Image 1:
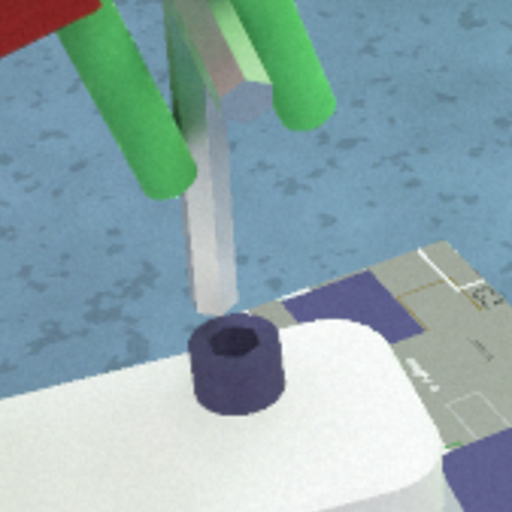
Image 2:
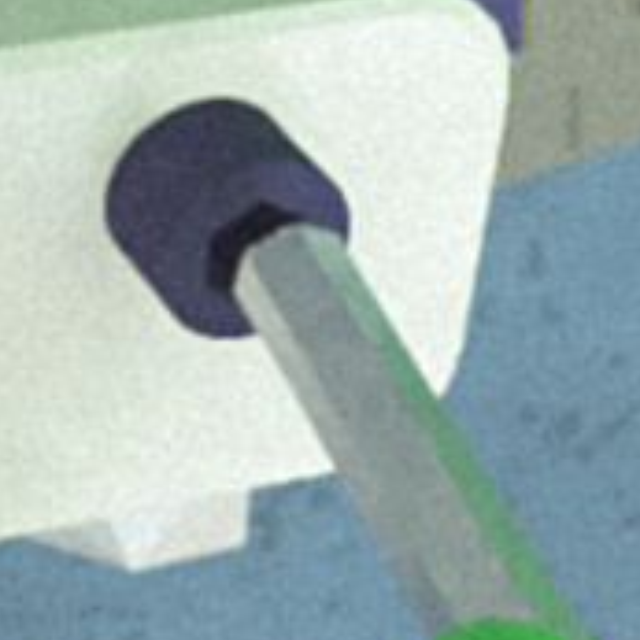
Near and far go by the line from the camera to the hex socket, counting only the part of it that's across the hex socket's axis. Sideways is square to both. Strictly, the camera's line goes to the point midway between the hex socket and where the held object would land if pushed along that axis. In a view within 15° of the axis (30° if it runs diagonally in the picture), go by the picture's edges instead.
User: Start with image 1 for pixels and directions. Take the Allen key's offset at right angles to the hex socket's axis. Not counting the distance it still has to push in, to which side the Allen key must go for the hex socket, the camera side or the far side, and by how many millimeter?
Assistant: To the camera side, 3.1 mm.

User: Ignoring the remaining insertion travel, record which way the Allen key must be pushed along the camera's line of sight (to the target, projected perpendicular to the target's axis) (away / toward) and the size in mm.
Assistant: Toward, 3.1 mm

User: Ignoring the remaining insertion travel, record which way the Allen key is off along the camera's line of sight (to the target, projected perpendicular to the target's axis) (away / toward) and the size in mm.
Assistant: Away, 3.1 mm

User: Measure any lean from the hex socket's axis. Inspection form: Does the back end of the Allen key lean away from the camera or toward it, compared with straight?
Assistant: The back end leans 14° toward the camera.

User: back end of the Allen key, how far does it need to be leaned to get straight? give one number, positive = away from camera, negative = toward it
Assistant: +14°

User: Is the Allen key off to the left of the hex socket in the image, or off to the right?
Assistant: It's off to the left.

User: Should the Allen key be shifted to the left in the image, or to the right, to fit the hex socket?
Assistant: It should be shifted to the right.

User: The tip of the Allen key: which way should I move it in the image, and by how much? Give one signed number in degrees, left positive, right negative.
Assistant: -2°

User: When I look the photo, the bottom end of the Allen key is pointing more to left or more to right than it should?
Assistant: left
